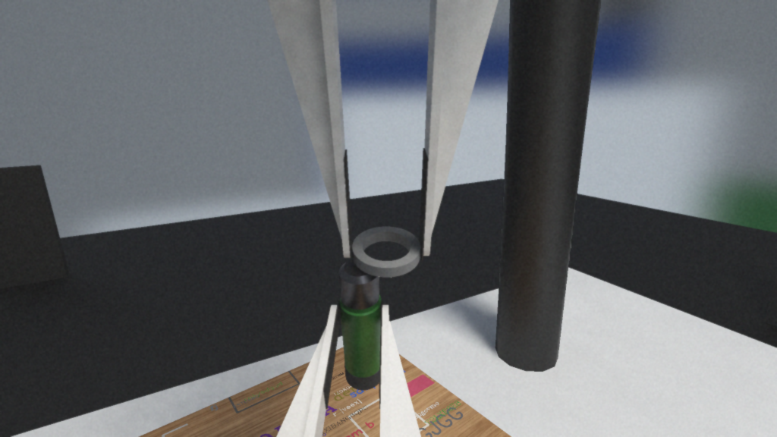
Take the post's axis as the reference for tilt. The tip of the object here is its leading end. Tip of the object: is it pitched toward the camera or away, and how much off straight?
Away, 2°

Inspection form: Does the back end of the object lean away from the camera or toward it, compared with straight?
The back end leans 2° toward the camera.

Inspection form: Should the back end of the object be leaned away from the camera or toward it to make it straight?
The back end should be leaned 2° away from the camera.

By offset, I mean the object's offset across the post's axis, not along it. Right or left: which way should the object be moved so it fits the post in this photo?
left

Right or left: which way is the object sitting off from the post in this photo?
right

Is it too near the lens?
No

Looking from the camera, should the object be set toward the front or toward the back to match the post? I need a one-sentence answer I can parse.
It should be set toward the front.
